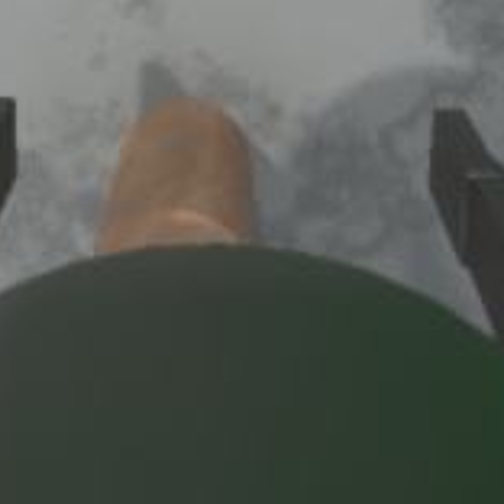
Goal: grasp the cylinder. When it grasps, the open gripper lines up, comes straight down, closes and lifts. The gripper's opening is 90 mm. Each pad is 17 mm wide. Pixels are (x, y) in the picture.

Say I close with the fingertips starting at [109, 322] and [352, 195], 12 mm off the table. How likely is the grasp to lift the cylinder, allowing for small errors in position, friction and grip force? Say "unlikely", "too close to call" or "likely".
unlikely
